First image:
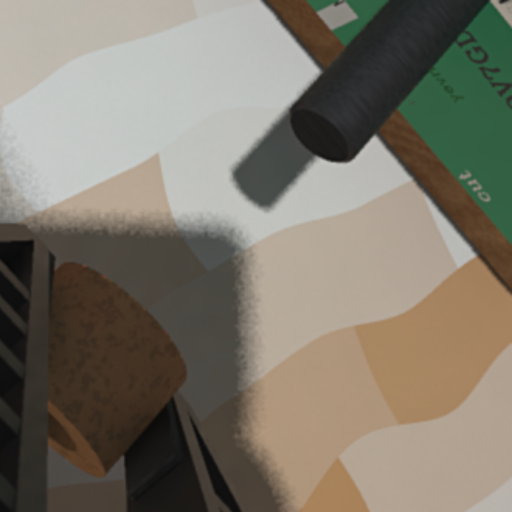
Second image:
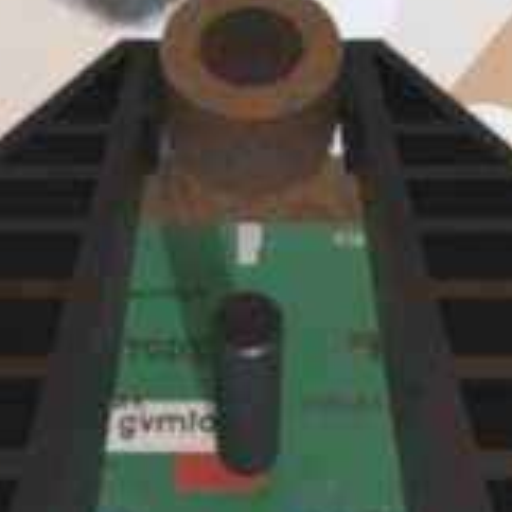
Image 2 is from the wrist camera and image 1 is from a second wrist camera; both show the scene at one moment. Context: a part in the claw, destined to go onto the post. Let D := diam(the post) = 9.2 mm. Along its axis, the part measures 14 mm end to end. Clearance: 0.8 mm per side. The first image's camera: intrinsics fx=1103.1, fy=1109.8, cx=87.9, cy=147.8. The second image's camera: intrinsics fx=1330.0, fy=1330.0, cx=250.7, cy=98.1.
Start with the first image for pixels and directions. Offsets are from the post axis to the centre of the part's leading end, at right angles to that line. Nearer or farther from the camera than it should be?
farther

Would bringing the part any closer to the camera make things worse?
No

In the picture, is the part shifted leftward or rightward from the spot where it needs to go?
It's shifted leftward.

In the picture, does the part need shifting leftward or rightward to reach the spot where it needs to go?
It needs shifting rightward.
